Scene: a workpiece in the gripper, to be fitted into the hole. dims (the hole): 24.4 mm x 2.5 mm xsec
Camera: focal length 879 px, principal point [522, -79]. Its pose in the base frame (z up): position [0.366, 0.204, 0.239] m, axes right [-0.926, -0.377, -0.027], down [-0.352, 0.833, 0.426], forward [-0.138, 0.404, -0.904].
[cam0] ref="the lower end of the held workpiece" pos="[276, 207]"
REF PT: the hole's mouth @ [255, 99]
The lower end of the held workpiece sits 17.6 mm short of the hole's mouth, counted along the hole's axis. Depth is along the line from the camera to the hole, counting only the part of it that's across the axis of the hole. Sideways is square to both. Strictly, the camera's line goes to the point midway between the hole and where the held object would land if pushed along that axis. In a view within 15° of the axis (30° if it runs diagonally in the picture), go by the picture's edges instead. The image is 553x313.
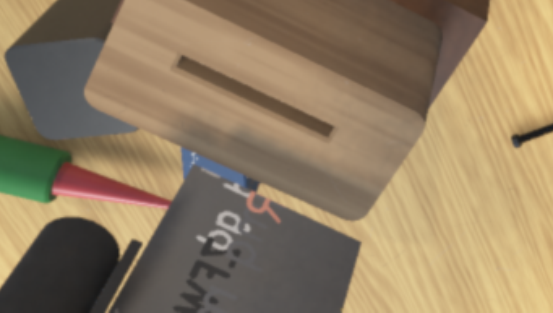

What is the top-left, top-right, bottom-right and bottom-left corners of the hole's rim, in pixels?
[180, 56], [334, 128], [327, 140], [174, 69]
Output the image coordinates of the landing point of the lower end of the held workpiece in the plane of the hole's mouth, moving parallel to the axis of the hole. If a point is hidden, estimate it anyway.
[309, 122]
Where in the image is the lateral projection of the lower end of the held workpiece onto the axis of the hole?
[214, 182]
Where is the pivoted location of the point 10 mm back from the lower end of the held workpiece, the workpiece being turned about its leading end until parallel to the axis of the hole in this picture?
[253, 267]
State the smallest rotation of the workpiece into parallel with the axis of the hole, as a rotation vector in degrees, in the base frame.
[-1, -1, 0]
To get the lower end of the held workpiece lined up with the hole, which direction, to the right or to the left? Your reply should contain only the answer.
left
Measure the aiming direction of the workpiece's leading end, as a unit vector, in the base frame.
[-0.02, 0.01, -1.00]
